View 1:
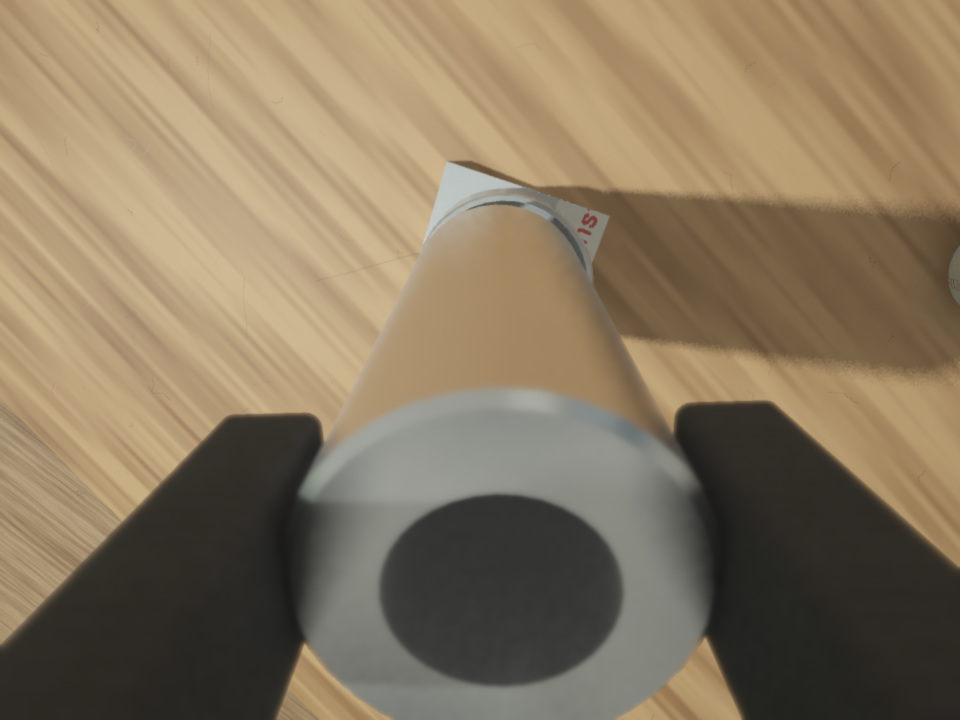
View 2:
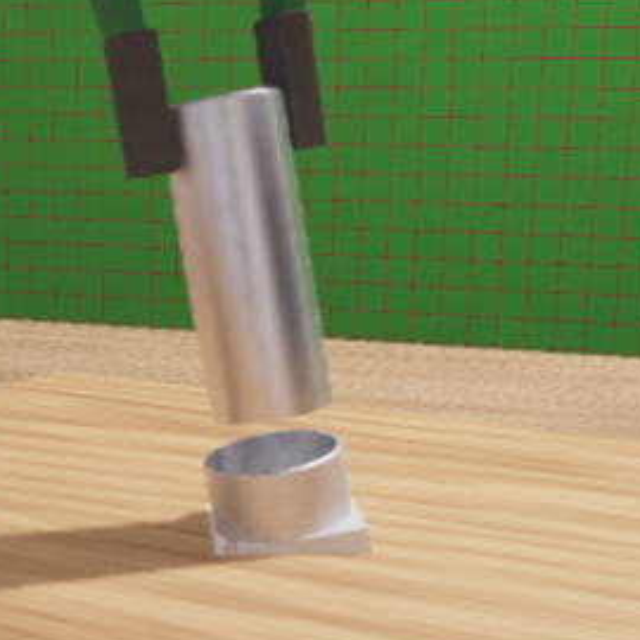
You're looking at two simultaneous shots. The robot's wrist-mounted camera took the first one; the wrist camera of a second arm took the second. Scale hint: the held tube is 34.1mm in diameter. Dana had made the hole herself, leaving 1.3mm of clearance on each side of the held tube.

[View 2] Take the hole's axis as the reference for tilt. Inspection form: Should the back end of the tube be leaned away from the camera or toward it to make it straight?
The back end should be leaned 3.6° toward the camera.

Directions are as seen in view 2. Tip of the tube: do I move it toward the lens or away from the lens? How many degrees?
Away from the lens, 3.6°

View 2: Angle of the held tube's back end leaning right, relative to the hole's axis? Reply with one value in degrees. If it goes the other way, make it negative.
-0.9

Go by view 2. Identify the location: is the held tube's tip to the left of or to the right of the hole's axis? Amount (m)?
right, 0.002 m

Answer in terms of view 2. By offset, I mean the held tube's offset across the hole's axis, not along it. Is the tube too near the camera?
Yes

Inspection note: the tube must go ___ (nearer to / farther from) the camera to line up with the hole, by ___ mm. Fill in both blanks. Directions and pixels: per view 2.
Farther from, 1 mm

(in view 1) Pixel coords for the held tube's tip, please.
[497, 291]

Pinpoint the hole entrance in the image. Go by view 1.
[503, 286]

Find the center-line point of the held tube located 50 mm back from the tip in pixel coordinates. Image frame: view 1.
[498, 398]

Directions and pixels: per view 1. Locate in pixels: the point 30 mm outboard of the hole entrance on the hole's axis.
[507, 321]

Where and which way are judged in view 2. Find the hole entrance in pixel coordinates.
[272, 451]

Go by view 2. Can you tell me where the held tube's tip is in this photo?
[272, 408]

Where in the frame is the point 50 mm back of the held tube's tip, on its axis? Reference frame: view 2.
[241, 230]

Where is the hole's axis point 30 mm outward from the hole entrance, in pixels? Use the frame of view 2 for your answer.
[255, 347]

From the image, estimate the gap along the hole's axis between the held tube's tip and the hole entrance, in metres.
0.012 m

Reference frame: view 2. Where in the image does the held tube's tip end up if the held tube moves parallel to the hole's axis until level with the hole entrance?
[279, 450]

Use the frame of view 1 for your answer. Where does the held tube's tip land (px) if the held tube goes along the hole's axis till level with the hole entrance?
[496, 279]

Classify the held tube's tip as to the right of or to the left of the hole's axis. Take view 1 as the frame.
left

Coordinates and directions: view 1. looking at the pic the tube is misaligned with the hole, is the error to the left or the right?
to the left
